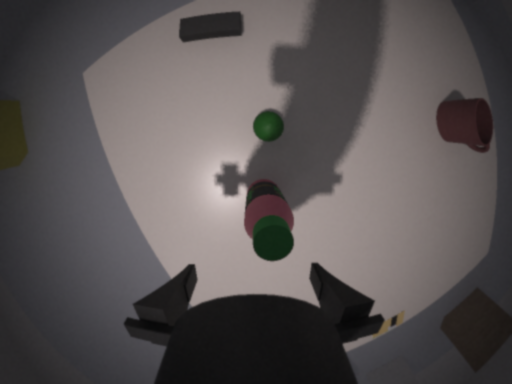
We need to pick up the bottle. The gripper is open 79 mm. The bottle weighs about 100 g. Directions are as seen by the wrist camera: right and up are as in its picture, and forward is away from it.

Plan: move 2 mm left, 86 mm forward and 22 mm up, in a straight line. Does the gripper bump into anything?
Yes
